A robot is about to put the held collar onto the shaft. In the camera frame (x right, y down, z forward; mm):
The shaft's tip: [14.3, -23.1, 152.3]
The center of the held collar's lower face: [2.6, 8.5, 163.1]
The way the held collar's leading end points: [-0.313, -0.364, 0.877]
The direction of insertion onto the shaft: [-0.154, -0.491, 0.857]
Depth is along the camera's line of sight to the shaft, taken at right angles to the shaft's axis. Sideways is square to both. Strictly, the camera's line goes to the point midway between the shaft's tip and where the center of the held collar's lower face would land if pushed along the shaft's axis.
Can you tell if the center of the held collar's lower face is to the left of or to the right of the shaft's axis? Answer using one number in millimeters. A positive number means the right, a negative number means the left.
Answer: -24.2
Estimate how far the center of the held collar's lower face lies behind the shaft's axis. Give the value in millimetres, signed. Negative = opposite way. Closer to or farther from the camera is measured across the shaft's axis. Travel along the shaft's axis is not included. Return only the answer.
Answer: +25.4
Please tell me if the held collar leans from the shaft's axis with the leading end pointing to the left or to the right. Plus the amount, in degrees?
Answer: 11° left
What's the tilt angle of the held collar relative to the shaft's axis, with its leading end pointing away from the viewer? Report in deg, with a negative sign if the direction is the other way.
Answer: +3
